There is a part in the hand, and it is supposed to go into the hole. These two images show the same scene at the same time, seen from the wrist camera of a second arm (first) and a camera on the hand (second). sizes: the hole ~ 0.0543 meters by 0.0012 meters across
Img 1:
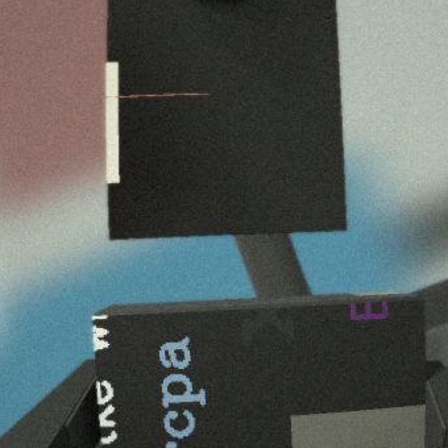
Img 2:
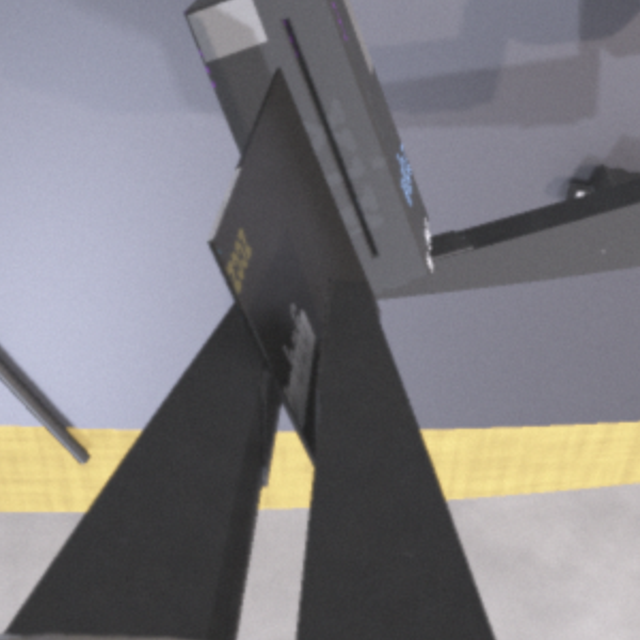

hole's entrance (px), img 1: x=258, y=302
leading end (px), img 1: x=229, y=235
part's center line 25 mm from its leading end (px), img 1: x=225, y=125
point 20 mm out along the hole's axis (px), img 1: x=254, y=212
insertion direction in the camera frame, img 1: [0.04, 1.00, 0.02]
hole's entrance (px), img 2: x=331, y=141
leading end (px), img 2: x=330, y=194
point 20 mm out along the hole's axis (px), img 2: x=325, y=173
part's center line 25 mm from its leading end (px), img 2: x=322, y=242
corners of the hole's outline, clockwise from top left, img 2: x=283, y=25, x=289, y=23, x=376, y=250, x=370, y=252
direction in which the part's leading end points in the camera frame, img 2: [-0.01, -0.29, 0.96]
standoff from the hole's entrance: 15.2 mm
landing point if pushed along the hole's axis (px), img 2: x=334, y=168
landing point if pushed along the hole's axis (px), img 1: x=232, y=302

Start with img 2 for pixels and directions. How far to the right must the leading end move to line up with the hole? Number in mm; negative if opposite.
-1.7

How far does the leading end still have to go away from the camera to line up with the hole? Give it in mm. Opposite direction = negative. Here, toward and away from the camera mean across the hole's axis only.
-5.8

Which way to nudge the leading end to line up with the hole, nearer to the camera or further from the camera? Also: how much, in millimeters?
nearer, 5.8 mm

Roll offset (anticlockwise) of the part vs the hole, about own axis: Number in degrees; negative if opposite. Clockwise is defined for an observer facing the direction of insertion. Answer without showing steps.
1

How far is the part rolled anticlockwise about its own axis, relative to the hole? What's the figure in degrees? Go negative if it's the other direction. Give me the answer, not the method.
1

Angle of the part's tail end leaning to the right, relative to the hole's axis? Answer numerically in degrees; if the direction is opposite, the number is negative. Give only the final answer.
0

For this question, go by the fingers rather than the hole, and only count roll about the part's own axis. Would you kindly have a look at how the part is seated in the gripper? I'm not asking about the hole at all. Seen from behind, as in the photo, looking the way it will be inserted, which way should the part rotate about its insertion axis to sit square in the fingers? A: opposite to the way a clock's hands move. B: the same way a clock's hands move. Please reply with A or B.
B

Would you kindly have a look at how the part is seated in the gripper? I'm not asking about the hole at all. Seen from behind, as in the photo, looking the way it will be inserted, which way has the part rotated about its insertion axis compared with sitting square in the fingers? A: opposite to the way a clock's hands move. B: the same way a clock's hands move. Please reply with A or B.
A
